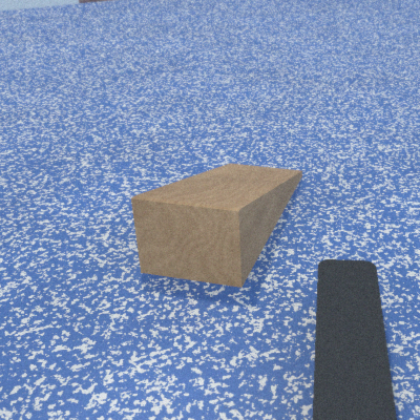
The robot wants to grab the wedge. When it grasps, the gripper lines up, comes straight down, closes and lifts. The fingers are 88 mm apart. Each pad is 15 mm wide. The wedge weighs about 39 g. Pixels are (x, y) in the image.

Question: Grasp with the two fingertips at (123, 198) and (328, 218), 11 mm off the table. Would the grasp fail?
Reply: No
